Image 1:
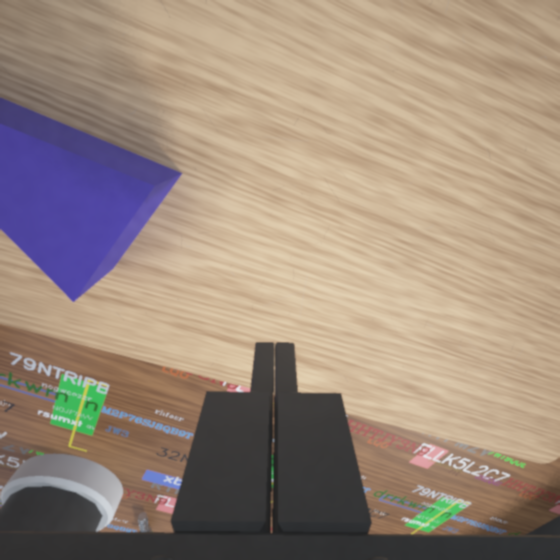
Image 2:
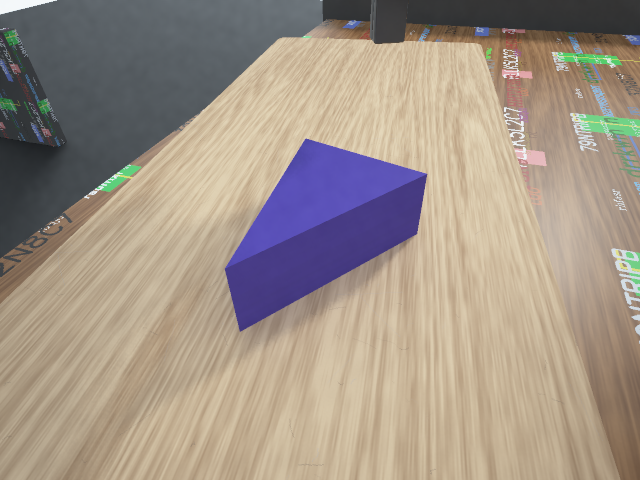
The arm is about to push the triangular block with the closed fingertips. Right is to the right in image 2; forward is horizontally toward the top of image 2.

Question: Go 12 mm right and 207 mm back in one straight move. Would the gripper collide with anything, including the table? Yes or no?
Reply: No
